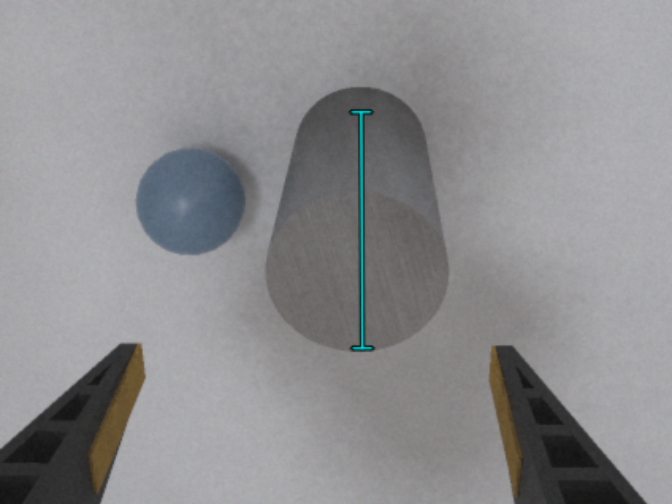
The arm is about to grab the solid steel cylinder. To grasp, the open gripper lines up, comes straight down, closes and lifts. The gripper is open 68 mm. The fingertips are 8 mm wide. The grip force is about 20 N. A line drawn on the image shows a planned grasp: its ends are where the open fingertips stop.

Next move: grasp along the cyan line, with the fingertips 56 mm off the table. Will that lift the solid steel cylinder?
Yes.
